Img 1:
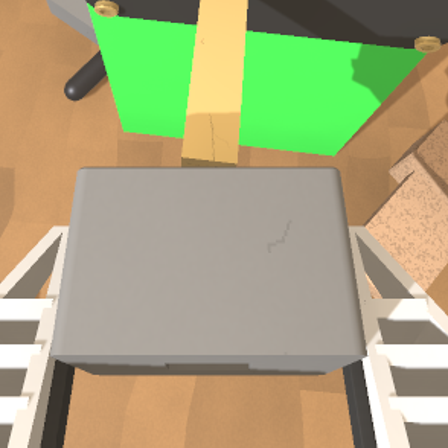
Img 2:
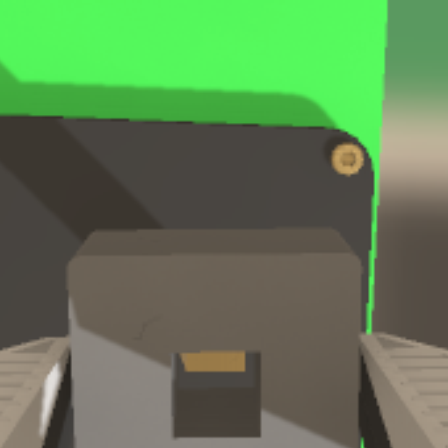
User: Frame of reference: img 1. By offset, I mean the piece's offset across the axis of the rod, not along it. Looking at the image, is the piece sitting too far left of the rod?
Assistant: No
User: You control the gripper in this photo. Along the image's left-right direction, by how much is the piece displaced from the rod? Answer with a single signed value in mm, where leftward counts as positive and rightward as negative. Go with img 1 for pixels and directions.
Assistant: -0.6 mm
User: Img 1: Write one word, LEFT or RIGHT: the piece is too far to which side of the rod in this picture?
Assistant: RIGHT
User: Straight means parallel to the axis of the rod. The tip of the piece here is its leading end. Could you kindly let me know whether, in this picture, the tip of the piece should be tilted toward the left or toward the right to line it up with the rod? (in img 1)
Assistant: The tip should be tilted toward the right.
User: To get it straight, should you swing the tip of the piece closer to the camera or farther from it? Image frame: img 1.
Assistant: closer
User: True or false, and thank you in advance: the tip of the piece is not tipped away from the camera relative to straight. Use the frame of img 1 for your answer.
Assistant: False
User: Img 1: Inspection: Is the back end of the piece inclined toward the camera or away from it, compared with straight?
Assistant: The back end is inclined 6° toward the camera.
